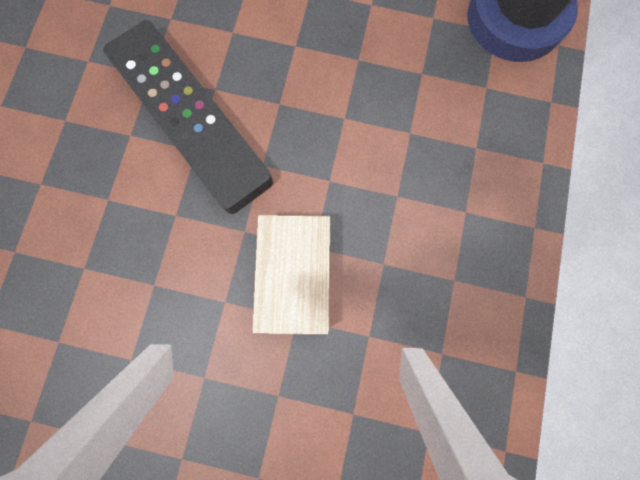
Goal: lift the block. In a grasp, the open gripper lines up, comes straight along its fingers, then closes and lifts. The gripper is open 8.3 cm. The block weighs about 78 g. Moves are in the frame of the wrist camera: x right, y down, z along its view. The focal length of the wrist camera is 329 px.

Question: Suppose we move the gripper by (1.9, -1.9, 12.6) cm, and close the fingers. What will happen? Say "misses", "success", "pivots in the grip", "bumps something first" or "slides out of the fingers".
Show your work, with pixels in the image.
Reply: Open fingertips: (273, 274) and (384, 275)
Their height above the table: 1.9 cm
Way in: a finger hits the block at (261, 287).
Answer: bumps something first

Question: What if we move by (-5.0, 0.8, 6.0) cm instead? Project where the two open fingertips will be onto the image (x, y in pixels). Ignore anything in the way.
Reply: (130, 334) and (282, 337)
